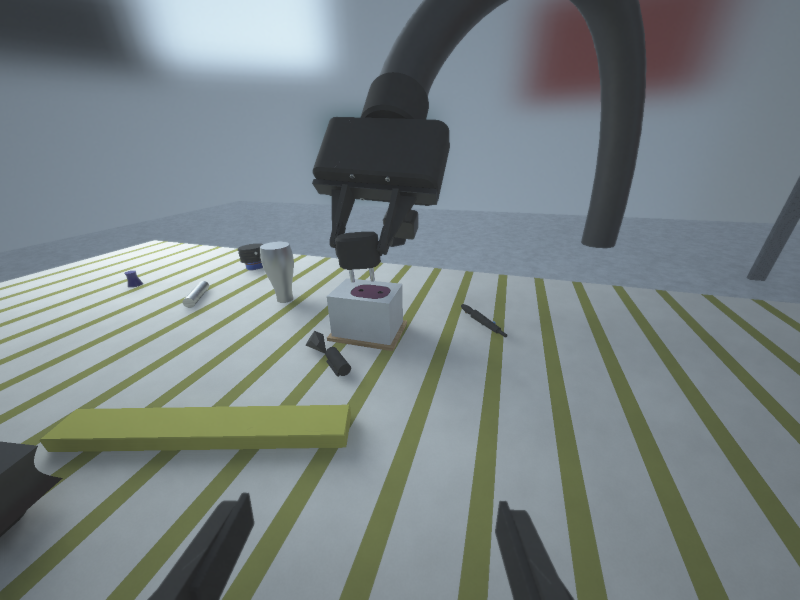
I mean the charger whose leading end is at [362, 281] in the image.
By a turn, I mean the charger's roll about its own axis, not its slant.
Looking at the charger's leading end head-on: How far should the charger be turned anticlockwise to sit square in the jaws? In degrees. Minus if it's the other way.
12.8
